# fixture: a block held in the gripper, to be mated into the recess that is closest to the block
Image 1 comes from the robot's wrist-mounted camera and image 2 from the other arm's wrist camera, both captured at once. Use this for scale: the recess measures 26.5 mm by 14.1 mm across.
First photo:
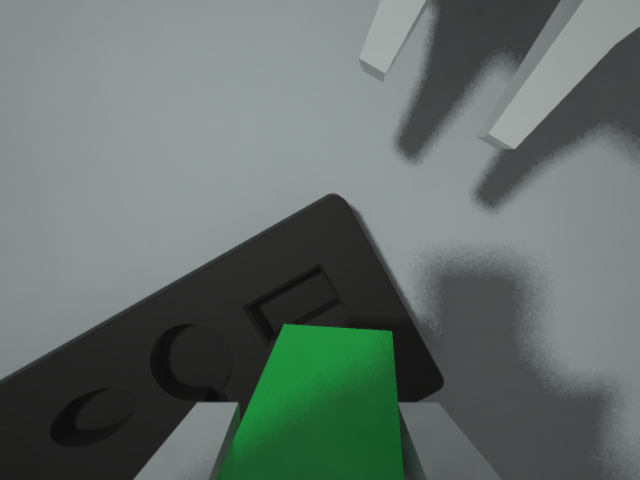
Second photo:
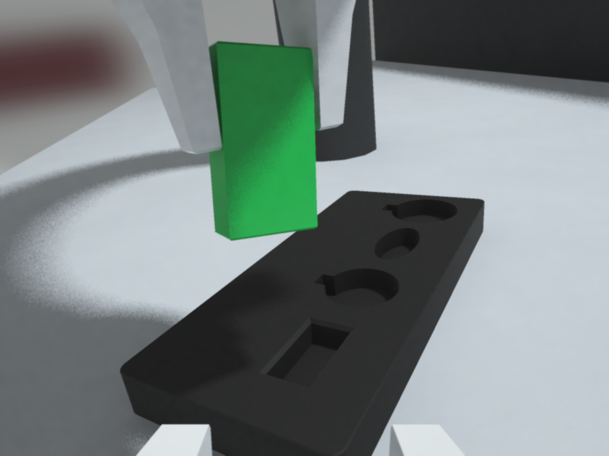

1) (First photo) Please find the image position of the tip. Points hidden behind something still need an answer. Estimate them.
[337, 347]

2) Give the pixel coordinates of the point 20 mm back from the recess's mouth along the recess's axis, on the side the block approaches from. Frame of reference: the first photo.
[291, 331]

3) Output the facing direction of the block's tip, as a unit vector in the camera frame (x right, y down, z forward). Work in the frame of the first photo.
[0.14, -0.29, 0.95]

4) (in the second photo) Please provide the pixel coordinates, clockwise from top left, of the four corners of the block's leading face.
[218, 234], [297, 223], [314, 228], [231, 240]

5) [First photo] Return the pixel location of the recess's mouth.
[293, 306]

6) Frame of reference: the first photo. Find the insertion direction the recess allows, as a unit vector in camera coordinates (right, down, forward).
[-0.03, -0.16, 0.99]

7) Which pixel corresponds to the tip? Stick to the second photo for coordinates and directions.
[266, 231]

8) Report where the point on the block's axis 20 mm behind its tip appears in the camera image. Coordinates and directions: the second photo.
[262, 145]

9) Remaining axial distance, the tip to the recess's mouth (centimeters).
4.38 cm

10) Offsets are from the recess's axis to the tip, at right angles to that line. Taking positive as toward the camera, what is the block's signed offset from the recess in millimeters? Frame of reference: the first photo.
+6.2 mm

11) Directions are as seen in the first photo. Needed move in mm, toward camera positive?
-6.2 mm

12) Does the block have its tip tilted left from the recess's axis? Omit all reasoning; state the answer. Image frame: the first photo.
no

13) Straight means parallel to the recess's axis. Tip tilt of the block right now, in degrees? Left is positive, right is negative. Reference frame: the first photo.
-10°

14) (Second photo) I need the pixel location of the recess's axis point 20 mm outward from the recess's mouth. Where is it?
[301, 291]

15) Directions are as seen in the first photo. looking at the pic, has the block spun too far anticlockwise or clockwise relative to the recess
clockwise

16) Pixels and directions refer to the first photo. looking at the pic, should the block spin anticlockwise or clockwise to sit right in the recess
anticlockwise

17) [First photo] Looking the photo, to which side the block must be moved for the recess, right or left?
Left

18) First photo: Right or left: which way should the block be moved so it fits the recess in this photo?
left

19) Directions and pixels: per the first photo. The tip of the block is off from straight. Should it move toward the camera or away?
away

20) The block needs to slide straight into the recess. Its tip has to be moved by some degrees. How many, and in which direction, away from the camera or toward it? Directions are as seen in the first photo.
7 degrees, away from the camera.

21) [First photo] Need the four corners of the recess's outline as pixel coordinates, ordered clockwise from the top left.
[246, 308], [318, 268], [340, 305], [269, 344]

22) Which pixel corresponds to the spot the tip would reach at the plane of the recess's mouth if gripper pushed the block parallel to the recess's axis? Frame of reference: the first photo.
[326, 286]

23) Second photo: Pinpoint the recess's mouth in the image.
[309, 349]

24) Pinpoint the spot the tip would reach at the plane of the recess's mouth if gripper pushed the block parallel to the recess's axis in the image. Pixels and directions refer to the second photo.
[290, 376]

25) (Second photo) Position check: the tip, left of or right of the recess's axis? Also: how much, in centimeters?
0.67 cm left

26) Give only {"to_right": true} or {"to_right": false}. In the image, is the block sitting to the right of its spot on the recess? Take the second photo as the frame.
{"to_right": false}

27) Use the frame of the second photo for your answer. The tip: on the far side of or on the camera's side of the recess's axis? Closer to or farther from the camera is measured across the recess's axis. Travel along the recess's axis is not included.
camera's side

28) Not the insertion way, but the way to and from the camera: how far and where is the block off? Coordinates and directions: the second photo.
10.3 mm too close to the camera
